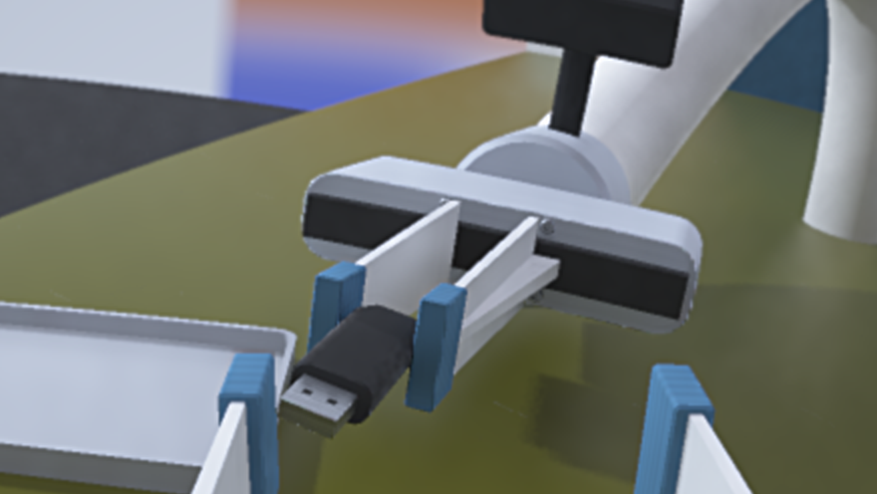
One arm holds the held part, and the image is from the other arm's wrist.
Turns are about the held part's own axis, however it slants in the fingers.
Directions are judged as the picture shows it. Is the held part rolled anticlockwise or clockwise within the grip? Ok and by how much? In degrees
Clockwise, 9°
